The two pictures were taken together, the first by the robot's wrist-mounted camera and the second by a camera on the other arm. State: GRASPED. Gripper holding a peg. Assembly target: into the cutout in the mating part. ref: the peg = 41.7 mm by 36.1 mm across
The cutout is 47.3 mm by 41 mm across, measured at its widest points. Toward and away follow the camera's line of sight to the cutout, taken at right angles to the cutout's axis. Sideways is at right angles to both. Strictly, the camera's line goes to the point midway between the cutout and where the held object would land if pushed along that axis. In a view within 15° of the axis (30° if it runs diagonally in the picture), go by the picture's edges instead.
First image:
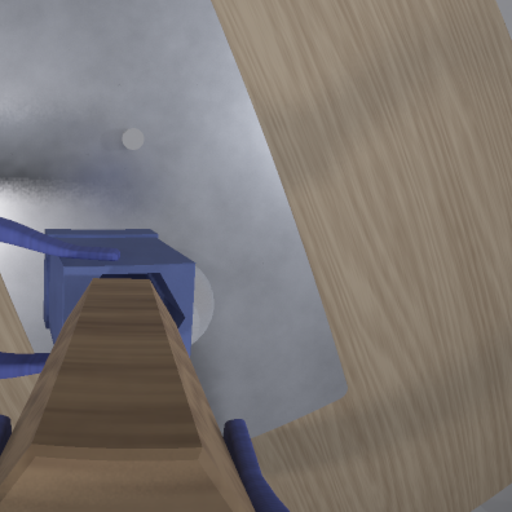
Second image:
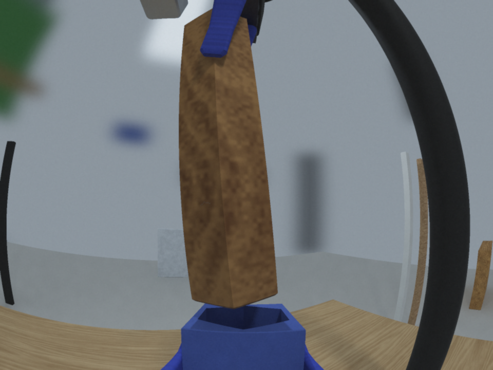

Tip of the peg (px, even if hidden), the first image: (120, 323)
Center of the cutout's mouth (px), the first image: (129, 321)
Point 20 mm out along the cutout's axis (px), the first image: (141, 338)
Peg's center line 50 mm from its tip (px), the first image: (119, 363)
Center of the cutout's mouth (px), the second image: (243, 315)
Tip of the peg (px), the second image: (235, 291)
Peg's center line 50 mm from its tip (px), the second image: (225, 183)
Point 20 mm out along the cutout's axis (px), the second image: (243, 276)
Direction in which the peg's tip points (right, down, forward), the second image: [0.09, 0.99, -0.12]
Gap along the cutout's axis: 13.3 mm
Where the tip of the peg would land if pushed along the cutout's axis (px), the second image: (235, 318)
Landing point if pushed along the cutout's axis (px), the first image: (113, 313)
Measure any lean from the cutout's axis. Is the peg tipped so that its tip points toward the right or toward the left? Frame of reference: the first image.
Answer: Its tip points toward the right.
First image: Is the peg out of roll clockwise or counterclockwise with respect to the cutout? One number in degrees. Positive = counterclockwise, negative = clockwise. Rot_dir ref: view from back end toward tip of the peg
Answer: 0
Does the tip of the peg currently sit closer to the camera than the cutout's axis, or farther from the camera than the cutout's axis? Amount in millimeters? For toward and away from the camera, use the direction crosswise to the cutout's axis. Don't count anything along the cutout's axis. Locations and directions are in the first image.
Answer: Closer, 6.8 mm
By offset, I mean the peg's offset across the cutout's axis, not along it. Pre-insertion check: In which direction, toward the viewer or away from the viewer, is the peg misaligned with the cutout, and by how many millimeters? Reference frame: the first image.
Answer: Toward the viewer, 6.8 mm
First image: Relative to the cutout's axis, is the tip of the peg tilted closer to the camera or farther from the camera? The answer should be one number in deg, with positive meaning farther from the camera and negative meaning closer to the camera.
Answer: 12
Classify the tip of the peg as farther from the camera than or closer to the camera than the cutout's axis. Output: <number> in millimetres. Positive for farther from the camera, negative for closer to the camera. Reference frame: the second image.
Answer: -6.7
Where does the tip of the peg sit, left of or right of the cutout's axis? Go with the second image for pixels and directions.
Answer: Left
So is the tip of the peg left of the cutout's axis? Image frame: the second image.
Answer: Yes
